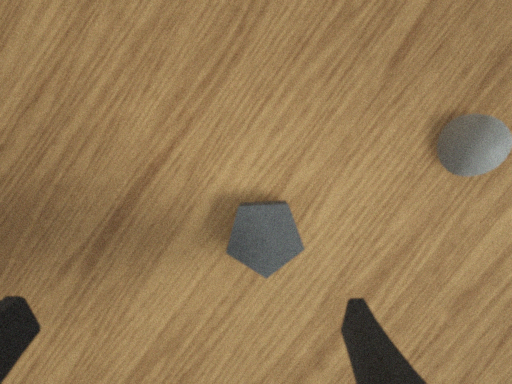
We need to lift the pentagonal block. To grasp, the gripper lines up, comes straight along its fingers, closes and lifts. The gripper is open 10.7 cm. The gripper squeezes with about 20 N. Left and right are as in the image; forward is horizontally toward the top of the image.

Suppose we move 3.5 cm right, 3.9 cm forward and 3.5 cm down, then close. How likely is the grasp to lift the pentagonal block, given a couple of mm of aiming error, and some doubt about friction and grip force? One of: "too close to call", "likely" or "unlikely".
too close to call

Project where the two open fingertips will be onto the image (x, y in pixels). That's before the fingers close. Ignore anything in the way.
(168, 188) and (393, 190)

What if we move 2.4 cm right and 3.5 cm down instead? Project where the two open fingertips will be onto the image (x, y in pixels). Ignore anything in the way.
(147, 269) and (366, 271)
